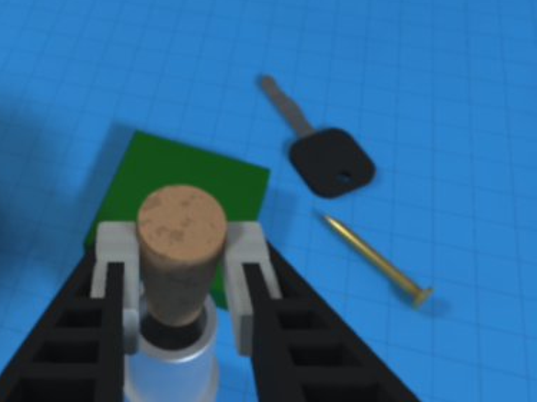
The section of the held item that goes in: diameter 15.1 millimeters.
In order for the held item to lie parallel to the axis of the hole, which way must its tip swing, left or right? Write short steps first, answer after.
Tip at x=174, y=299
20 mm back along its center line: x=179, y=248
If it were straight, that would be at x=176, y=251
The difference has a component of 3.0 px right
At about 5.28 px/mm, that's 3.0 / 5.28 = 0.6 mm
Its top leans asin(0.6 / 20) = 2° that way, so its tip points left
=> Right
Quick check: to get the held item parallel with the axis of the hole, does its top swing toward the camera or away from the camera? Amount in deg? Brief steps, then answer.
If it were straight, the held item would be seen about 26° from end-on
It's seen about 28° from end-on
Its top leans 28 - 26 = 2° away from the camera, so its tip points toward the camera
=> Toward, 2°
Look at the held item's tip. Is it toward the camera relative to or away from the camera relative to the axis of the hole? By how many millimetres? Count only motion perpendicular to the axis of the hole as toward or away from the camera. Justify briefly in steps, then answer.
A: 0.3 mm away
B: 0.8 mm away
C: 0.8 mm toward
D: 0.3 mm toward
Tip at x=174, y=299, hole at x=170, y=315
Gap along the axis ≈ 6.2 mm
Pushed straight in, it lands at x=173, y=312
Its miss has a component of 3.4 px away from the camera
Scale that way ≈ 4.42 px/mm
Offset = 3.4 / 4.42 = 0.8 mm
=> B
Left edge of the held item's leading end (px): x=145, y=296
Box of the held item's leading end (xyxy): [146, 274, 202, 326]
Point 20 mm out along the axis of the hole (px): x=172, y=270
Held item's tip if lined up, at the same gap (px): x=171, y=302
